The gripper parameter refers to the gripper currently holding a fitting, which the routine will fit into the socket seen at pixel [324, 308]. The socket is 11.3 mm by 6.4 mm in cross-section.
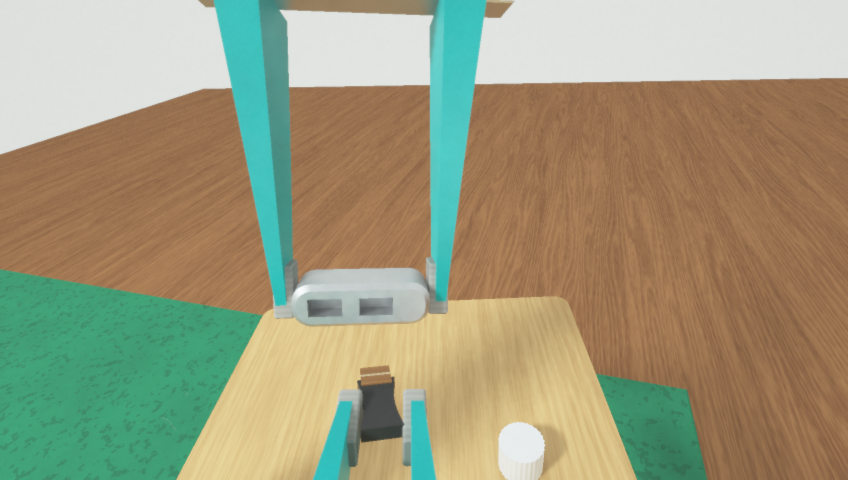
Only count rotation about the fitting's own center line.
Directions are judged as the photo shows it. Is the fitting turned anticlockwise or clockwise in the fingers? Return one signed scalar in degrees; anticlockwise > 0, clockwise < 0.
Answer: 1
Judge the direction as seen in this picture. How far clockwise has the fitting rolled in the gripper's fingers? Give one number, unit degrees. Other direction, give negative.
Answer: -1
